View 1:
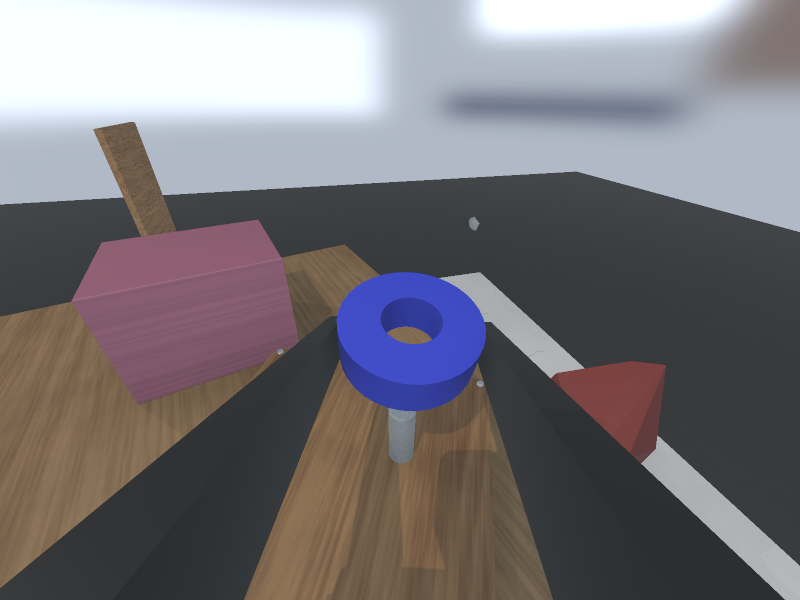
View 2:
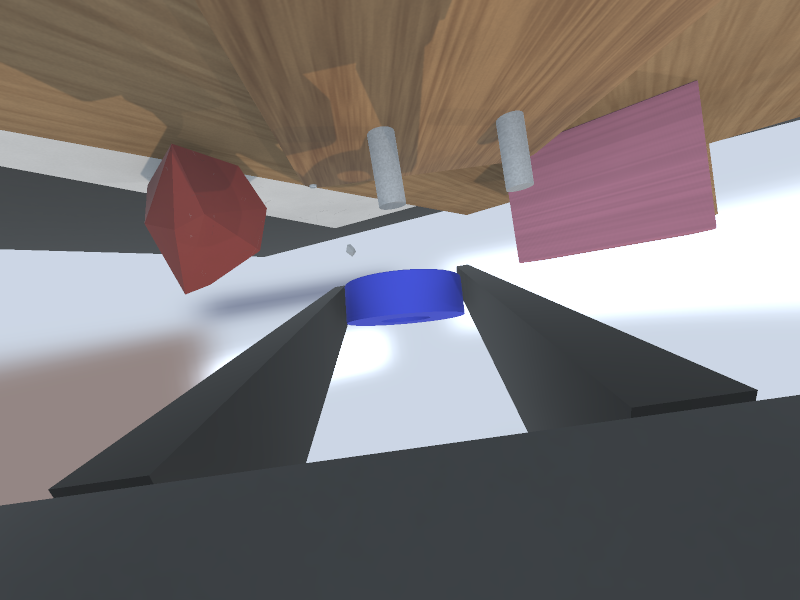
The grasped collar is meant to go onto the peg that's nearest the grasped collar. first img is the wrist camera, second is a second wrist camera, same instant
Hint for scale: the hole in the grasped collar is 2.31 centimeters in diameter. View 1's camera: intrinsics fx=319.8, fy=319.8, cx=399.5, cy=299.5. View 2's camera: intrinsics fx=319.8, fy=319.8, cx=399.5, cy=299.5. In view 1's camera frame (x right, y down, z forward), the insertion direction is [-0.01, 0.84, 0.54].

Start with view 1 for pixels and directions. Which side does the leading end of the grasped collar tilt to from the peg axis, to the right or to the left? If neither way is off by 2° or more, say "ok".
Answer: left
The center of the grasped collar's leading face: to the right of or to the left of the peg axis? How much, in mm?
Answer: 1.6 mm right
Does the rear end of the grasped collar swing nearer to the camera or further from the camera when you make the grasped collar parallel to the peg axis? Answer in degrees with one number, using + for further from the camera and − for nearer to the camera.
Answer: 11.1
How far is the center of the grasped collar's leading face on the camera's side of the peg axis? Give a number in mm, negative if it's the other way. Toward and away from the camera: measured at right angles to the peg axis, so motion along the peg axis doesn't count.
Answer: -1.3
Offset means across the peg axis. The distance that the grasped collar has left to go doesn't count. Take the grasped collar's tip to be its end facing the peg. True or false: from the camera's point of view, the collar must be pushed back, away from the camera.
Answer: False
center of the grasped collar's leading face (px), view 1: [407, 348]
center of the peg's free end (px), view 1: [402, 409]
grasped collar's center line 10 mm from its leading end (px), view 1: [409, 332]
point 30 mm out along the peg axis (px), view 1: [403, 362]
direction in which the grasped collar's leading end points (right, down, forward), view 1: [-0.07, 0.72, 0.69]
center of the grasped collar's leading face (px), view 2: [402, 283]
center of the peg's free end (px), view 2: [392, 205]
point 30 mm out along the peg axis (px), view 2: [403, 269]
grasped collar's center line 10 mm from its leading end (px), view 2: [404, 304]
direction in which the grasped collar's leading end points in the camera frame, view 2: [-0.08, -0.99, 0.15]
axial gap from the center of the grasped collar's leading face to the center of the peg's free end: 36.5 mm
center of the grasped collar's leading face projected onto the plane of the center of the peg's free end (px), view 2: [389, 207]
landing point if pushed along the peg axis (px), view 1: [405, 407]
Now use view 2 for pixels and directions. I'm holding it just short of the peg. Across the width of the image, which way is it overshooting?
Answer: To the left.
